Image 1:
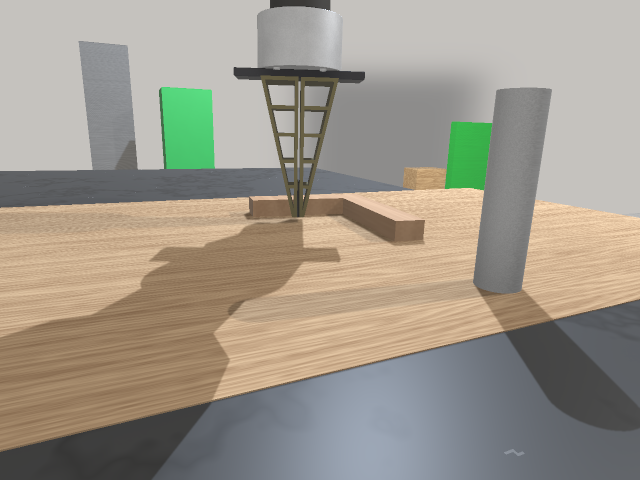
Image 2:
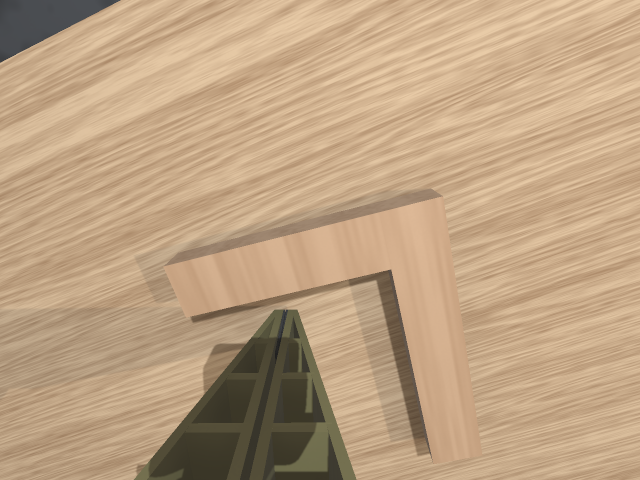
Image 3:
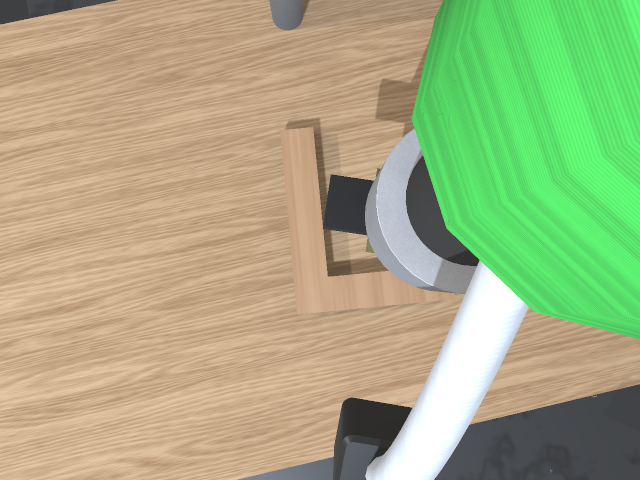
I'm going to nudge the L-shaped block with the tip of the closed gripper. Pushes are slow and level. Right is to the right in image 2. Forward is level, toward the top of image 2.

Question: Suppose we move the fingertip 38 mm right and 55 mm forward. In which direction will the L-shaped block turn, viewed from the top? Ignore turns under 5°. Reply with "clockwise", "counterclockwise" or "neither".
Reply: clockwise
